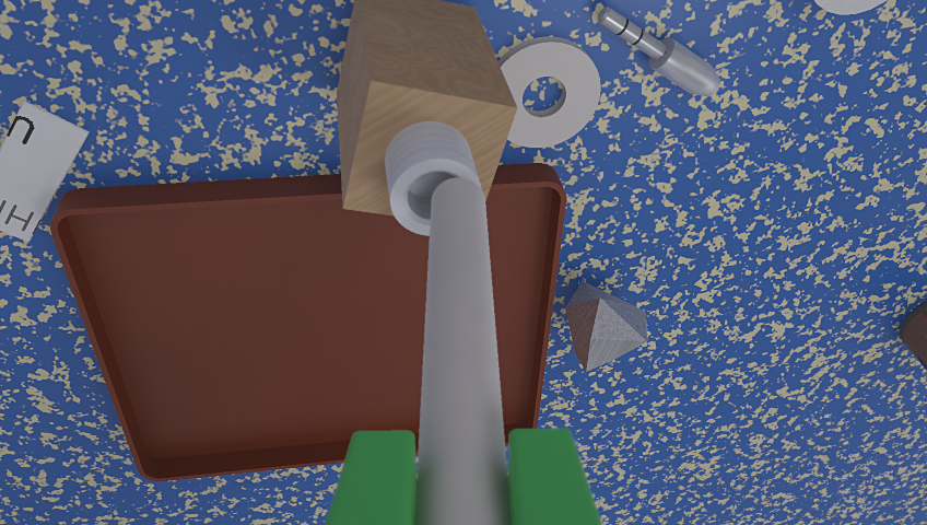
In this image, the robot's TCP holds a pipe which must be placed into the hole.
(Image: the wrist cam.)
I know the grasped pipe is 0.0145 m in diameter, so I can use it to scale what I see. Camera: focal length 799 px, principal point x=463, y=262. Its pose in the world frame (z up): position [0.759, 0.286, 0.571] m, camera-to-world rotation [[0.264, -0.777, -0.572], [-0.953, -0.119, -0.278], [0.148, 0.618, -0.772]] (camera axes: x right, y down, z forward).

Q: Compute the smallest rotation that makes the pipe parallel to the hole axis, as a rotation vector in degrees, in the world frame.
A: [10, -6, 0]
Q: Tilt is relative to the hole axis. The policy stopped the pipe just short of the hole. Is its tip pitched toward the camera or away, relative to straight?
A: Its tip is pitched away from the camera.
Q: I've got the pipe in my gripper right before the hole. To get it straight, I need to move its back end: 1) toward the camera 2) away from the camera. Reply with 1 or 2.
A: 2
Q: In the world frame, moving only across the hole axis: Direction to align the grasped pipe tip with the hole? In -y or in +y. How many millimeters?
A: 5.3 mm +y
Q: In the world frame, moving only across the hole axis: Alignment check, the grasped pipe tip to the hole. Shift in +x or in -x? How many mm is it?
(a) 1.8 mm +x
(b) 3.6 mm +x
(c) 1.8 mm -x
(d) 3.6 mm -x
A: c
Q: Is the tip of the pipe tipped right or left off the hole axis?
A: right
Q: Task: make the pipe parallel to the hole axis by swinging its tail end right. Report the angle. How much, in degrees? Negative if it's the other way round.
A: 6
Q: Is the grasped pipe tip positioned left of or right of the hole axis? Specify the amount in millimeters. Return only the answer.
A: 5.5 mm right
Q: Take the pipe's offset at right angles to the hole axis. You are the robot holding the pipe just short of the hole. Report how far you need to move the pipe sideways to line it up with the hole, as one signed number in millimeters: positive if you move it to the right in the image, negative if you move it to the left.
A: -5.5 mm
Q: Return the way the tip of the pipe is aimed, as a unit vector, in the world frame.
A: [-0.10, -0.17, -0.98]
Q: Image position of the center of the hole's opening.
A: x=436, y=198
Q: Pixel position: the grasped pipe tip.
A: x=458, y=202
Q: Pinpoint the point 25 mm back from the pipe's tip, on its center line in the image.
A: x=458, y=248
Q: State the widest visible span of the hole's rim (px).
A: 58
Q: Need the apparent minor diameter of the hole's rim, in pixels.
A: 48
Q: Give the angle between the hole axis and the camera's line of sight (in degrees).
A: 35
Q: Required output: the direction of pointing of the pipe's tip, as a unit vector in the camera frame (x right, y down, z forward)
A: [-0.01, -0.51, 0.86]
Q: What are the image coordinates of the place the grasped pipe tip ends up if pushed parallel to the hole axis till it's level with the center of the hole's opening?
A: x=456, y=196
